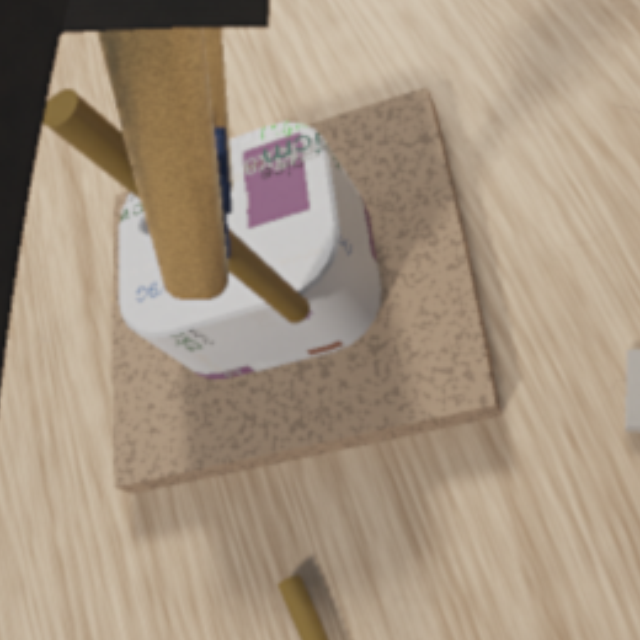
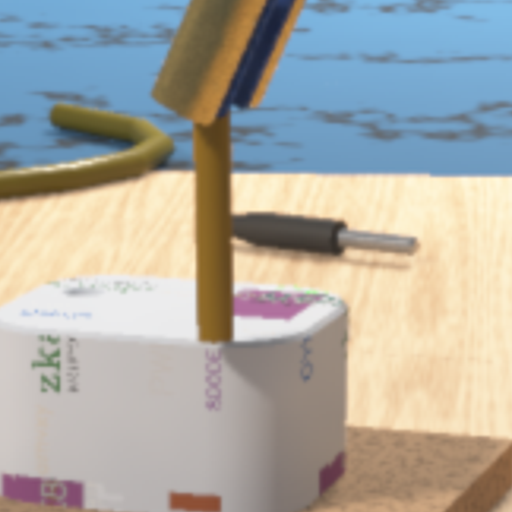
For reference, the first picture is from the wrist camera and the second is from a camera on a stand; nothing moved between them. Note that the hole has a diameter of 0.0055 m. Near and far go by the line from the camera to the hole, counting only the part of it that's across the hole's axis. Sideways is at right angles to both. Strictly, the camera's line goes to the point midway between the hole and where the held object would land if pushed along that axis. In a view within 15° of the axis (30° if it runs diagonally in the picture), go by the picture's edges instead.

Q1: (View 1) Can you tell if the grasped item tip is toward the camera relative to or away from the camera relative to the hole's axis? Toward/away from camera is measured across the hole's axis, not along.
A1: Toward
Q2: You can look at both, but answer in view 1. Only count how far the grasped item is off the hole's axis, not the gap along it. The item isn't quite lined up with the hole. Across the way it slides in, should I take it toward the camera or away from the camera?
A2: away
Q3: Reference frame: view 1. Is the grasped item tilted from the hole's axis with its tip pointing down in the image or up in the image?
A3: Up
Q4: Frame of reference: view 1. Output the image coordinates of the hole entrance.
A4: [151, 222]
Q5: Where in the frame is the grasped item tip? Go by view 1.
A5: [296, 309]
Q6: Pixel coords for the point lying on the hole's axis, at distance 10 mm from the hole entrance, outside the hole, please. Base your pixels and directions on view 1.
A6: [124, 199]
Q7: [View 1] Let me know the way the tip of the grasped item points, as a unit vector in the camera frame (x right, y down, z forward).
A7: [0.42, 0.21, 0.88]
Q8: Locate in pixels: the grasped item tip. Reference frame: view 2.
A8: [215, 338]
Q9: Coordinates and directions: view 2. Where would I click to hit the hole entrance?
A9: [83, 291]
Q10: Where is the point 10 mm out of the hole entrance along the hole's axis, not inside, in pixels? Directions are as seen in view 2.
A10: [83, 225]
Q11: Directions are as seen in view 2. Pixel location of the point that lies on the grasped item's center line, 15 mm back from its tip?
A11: [213, 232]
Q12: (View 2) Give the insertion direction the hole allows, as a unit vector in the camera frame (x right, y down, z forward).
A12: [0.01, 0.96, 0.27]
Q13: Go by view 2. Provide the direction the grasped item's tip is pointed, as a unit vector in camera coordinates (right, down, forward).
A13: [0.04, 0.95, 0.31]
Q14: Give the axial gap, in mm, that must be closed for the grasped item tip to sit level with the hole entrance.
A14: 1.2 mm
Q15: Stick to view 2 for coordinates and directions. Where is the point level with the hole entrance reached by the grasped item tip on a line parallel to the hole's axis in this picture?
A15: [215, 347]
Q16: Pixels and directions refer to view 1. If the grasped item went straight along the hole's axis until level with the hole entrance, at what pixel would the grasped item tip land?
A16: [299, 312]
